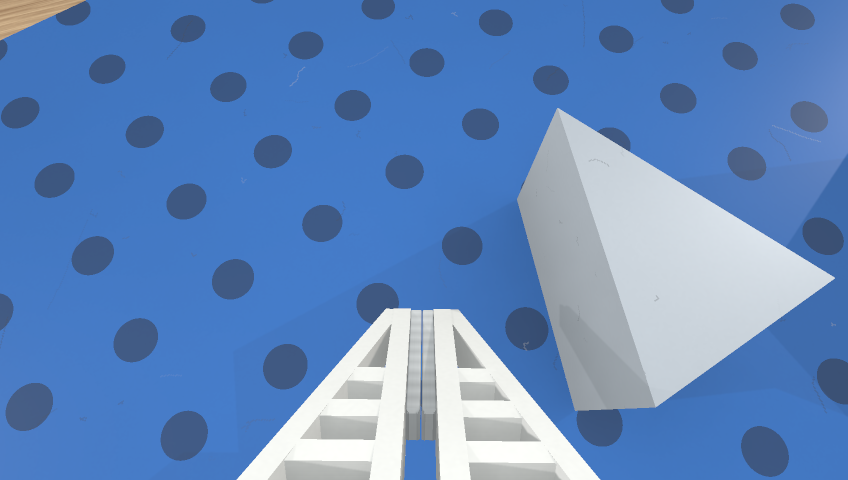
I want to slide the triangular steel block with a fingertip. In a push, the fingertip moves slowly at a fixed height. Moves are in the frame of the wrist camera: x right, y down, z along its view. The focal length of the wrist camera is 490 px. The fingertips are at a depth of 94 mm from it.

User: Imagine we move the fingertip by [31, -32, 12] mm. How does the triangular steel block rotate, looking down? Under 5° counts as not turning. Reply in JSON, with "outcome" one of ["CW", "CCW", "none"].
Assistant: {"outcome": "CW"}
